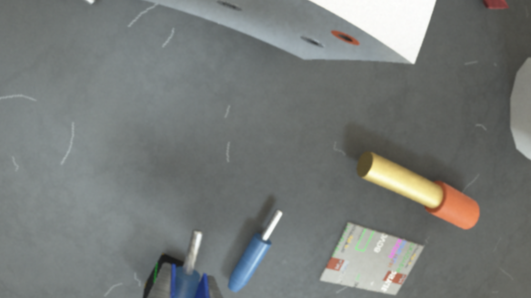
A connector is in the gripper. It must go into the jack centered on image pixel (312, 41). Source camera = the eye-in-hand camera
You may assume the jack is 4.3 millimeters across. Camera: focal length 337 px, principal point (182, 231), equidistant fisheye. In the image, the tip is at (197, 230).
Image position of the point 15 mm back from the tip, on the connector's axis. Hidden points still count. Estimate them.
(188, 266)
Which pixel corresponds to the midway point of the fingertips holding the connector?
(182, 284)
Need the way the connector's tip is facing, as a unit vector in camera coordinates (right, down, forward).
[0.21, -0.90, -0.37]
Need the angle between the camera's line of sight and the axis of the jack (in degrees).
78.0
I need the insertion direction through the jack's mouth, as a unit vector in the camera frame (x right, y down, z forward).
[0.32, -0.84, -0.44]
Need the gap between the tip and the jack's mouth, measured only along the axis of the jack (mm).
74.5
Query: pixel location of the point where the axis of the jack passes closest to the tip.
(226, 242)
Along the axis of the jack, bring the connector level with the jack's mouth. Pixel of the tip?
(279, 27)
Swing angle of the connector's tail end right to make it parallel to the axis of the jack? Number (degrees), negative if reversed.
-7.9
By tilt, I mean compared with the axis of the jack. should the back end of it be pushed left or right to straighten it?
left
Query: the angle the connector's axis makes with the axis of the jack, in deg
8.7
